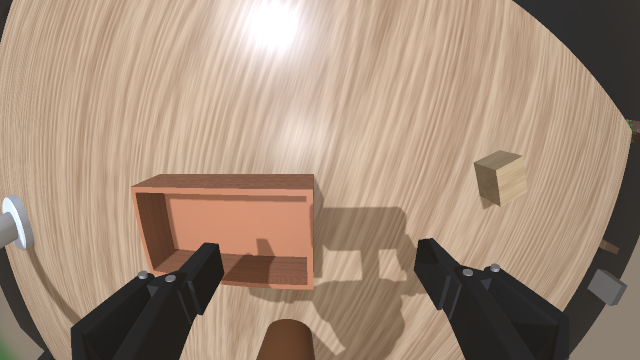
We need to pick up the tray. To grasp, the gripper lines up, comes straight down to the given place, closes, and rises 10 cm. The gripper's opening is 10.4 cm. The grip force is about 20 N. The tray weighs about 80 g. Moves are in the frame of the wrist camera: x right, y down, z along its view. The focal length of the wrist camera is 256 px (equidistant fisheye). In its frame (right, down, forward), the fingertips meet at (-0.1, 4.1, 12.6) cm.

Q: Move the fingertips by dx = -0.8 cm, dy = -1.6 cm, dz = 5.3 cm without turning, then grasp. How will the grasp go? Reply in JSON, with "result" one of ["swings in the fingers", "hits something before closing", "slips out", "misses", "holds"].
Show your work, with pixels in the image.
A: Open fingertips: (237, 216) and (380, 213)
Their height above the table: 1.8 cm
Way in: clear.
The fingers overlap it by 2.4 cm from their tips.
Width at the pads: 0.3 cm
Once gripped, the pads press on it head-on.
Weight: about 80 g
Center of mass: (227, 225), 6.4 cm horizontally from the middle of where it's gripped
The pads can hold that.
Answer: {"result": "holds"}

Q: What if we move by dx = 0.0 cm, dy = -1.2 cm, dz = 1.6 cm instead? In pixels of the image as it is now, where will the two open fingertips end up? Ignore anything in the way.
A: (230, 231) and (407, 228)

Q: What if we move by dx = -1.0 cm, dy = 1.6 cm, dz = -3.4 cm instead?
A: (180, 310) and (418, 312)

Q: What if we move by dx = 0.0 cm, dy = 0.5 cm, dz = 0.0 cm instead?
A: (222, 268) and (414, 264)

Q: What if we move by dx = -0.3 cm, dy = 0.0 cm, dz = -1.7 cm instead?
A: (202, 268) and (421, 265)
